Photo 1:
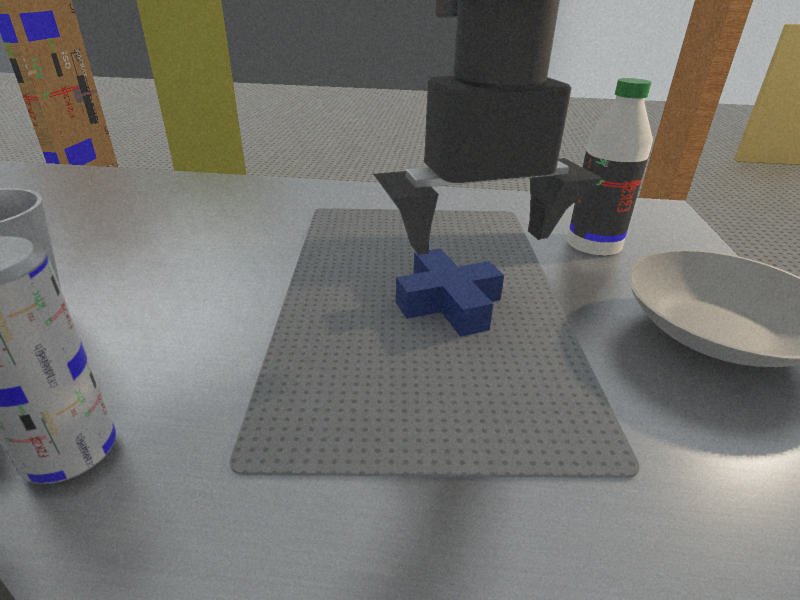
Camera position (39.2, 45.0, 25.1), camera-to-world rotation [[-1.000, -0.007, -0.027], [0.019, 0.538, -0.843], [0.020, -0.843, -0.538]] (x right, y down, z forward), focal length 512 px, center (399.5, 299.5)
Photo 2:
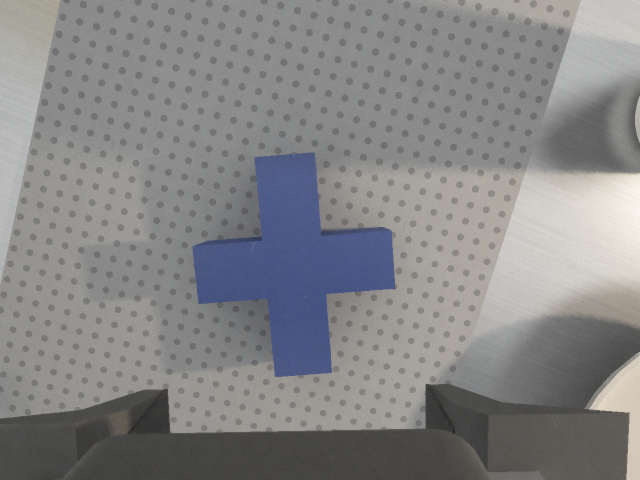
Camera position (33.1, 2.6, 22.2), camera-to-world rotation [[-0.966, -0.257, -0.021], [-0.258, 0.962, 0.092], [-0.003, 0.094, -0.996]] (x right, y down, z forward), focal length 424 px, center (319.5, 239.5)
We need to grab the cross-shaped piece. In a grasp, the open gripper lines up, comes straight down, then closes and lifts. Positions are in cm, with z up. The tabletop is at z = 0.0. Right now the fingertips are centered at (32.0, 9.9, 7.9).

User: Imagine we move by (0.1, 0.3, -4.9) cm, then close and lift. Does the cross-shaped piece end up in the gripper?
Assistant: No.

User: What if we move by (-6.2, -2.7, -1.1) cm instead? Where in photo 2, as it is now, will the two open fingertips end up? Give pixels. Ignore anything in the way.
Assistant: (358, 371) and (599, 366)

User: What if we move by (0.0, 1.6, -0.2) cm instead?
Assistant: (161, 449) and (411, 444)
